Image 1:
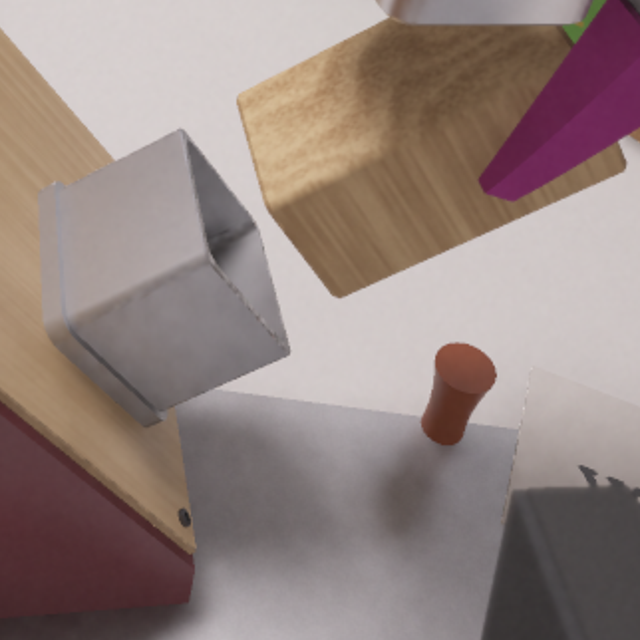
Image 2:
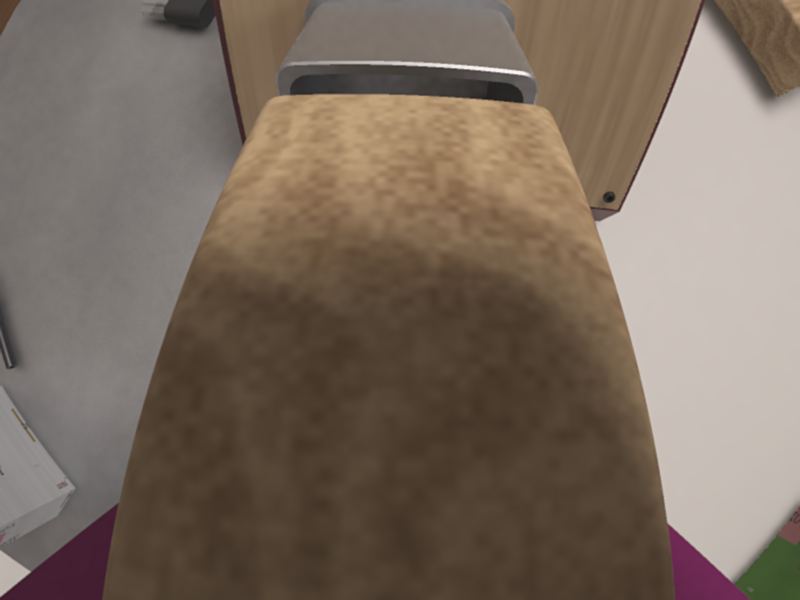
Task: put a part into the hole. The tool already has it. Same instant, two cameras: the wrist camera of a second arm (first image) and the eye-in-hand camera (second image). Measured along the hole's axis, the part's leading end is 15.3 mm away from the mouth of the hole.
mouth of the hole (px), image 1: x=235, y=238
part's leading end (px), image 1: x=284, y=196
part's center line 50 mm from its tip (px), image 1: x=488, y=98
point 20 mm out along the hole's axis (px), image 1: x=312, y=202
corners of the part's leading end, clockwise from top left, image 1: x=234, y=97, x=299, y=186, x=334, y=299, x=265, y=209
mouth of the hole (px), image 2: x=403, y=169
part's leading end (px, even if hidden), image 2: x=404, y=203
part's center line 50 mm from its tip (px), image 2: x=391, y=571
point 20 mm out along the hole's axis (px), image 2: x=400, y=249
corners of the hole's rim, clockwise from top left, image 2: x=287, y=75, x=527, y=85, x=489, y=245, x=311, y=238
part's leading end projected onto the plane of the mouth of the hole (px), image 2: x=406, y=146
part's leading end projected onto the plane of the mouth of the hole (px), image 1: x=225, y=225
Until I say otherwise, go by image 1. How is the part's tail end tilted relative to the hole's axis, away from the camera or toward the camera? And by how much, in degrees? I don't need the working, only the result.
0°
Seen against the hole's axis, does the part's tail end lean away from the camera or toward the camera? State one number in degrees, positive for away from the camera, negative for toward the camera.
0
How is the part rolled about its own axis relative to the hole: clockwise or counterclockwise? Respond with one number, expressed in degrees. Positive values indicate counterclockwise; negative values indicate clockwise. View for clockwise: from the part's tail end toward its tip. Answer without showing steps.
0
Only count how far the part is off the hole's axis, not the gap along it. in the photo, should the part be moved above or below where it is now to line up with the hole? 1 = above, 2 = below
2
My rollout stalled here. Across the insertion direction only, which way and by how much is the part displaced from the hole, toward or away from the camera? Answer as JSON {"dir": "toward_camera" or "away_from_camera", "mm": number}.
{"dir": "toward_camera", "mm": 3.5}
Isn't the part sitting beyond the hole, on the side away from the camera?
No
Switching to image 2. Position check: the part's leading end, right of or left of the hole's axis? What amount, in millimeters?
right, 0.4 mm
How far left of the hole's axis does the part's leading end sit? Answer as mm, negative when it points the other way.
-0.4
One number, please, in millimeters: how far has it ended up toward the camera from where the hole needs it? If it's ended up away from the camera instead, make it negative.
+5.2 mm
